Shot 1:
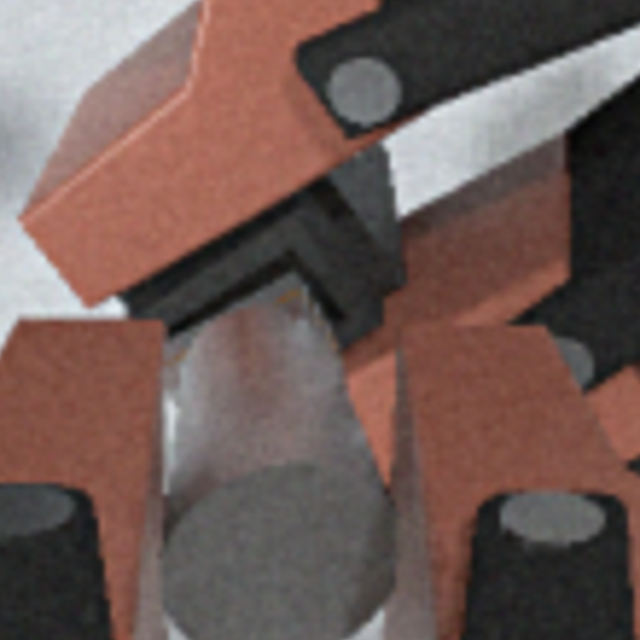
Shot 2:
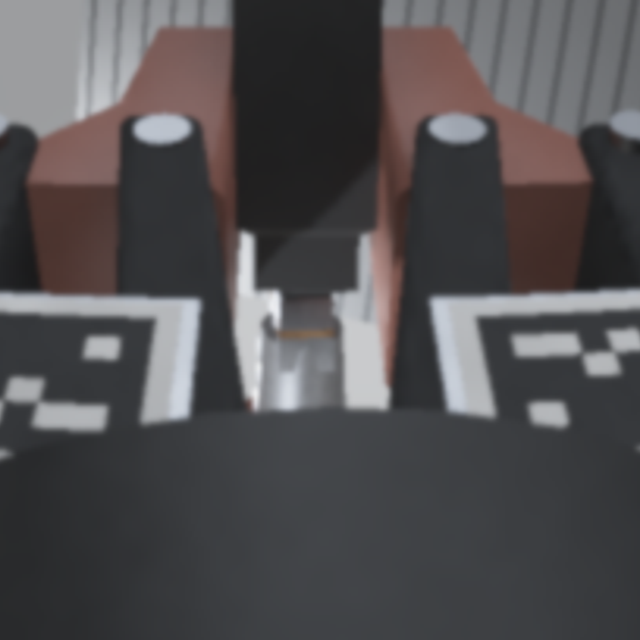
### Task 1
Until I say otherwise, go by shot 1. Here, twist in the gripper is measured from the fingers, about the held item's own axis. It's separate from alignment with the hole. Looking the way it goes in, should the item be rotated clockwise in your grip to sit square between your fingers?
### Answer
Yes
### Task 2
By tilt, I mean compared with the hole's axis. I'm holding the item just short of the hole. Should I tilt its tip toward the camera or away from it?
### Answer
Toward the camera.
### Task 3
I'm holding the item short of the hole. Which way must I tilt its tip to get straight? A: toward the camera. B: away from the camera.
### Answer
A
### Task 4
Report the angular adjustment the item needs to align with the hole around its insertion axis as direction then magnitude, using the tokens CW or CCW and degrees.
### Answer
CCW 5
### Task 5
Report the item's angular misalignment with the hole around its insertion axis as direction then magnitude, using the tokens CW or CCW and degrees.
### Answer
CW 5
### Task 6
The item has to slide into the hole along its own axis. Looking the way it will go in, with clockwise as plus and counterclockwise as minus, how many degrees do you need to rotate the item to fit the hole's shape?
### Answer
-5°
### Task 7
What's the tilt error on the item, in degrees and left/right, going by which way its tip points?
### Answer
3° left
